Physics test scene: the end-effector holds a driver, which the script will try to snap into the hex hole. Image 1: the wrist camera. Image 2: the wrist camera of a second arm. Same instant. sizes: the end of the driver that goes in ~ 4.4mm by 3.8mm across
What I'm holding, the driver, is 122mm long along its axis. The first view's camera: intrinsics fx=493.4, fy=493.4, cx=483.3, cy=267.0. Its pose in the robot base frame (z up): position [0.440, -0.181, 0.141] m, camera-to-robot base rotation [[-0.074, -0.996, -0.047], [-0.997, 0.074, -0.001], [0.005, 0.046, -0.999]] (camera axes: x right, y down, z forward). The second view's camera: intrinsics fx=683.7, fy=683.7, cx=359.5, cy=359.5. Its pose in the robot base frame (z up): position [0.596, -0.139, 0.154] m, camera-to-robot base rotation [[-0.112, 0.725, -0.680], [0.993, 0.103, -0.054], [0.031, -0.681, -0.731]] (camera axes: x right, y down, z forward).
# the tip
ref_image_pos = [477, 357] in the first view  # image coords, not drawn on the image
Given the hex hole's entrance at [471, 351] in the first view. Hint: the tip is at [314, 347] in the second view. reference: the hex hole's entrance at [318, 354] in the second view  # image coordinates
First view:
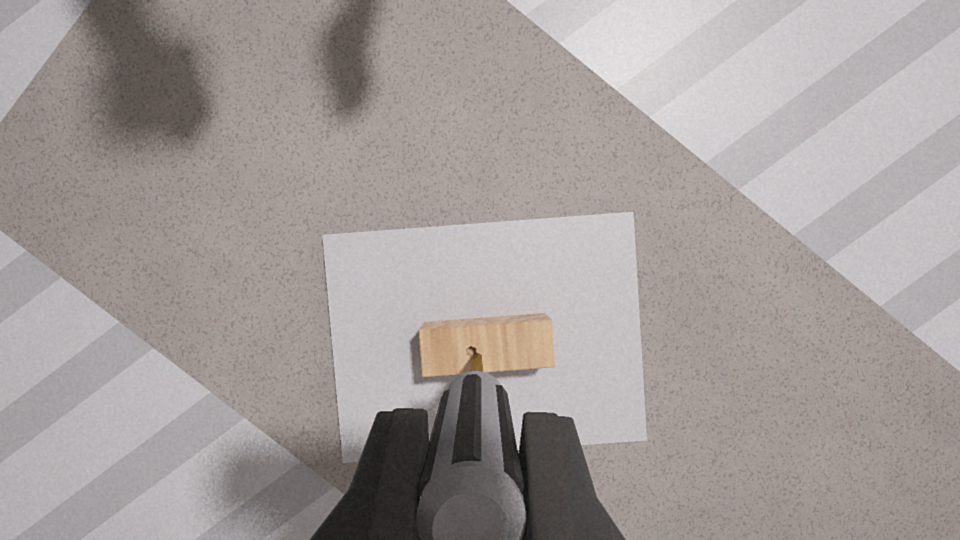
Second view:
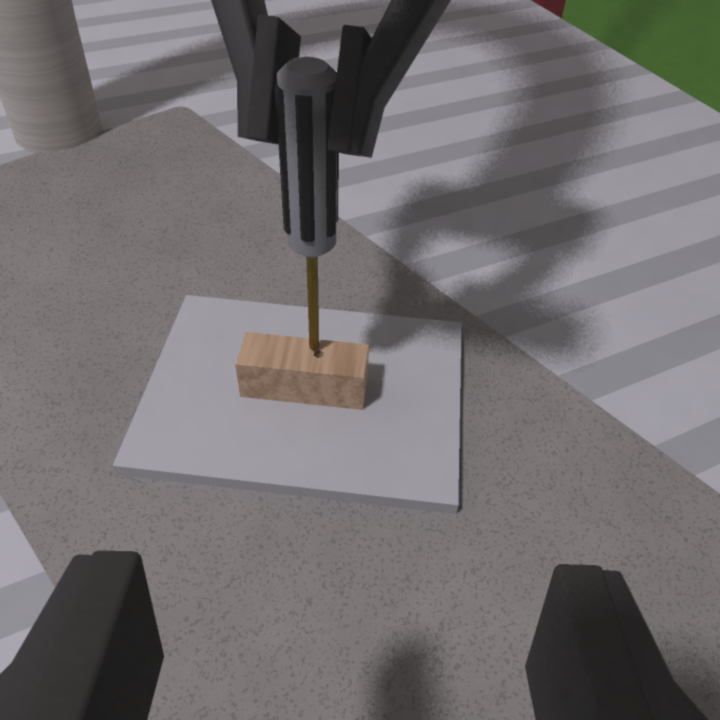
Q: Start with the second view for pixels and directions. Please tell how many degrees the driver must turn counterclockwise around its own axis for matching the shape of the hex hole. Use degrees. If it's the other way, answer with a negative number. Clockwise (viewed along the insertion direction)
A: +6.1
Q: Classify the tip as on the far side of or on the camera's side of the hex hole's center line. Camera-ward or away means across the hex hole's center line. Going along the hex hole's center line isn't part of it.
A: far side
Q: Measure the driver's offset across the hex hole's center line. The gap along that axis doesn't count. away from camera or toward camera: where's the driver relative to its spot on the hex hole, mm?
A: away from camera, 3 mm
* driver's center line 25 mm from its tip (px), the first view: [476, 373]
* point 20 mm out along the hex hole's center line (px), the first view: [470, 363]
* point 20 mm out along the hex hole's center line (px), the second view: [318, 320]
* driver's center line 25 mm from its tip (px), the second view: [313, 304]
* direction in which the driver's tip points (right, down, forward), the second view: [-0.03, 0.68, 0.73]
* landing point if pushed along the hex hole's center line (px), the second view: [314, 349]
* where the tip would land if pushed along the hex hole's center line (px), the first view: [477, 356]
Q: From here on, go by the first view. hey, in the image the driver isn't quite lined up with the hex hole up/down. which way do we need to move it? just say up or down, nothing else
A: up
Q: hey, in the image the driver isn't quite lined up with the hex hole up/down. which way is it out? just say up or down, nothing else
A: down
